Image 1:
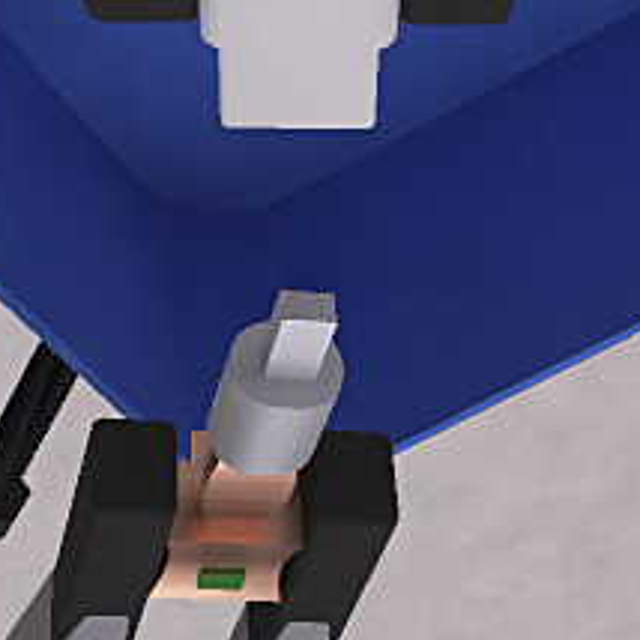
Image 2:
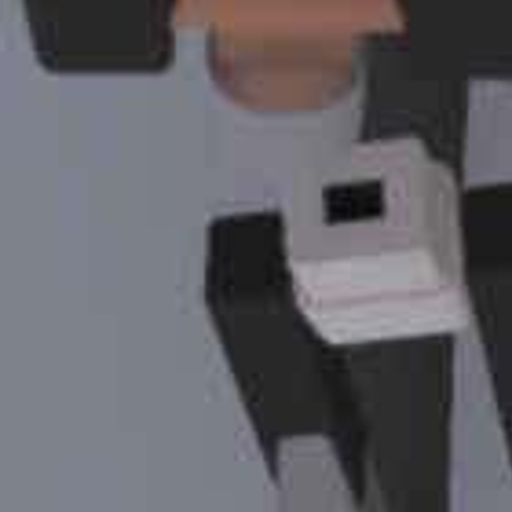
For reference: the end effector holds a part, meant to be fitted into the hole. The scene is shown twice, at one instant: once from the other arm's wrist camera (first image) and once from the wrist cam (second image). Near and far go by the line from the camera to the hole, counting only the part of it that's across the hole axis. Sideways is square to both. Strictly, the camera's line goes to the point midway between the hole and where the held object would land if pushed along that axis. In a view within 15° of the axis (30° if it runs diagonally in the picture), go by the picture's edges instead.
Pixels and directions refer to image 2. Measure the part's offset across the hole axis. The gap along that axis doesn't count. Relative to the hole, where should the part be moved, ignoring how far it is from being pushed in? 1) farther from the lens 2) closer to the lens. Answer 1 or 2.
1
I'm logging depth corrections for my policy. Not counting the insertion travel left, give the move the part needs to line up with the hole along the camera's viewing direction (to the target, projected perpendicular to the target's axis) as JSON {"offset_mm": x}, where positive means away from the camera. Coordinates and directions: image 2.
{"offset_mm": 4}
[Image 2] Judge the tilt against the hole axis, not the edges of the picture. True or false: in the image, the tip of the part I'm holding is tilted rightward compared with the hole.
False
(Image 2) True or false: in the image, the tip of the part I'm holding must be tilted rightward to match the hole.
True
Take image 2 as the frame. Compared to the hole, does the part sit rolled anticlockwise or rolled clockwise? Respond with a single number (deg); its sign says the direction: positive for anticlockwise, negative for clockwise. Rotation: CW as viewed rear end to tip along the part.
-4
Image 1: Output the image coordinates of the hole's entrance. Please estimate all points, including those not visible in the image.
(298, 81)
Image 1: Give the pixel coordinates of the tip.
(309, 306)
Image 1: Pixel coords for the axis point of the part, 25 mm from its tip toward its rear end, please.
(259, 436)
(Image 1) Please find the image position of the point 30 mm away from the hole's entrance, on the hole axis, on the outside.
(296, 279)
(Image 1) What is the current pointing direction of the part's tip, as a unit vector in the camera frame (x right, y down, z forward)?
[0.23, -0.69, -0.69]
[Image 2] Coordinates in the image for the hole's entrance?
(353, 202)
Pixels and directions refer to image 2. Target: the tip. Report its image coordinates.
(284, 159)
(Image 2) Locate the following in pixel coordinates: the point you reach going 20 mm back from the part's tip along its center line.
(286, 69)
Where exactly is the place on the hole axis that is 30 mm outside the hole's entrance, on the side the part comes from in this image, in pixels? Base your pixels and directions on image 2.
(292, 96)
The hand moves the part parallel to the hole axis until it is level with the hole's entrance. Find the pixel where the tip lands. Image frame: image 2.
(343, 251)
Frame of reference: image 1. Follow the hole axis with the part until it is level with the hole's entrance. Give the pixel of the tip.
(312, 121)
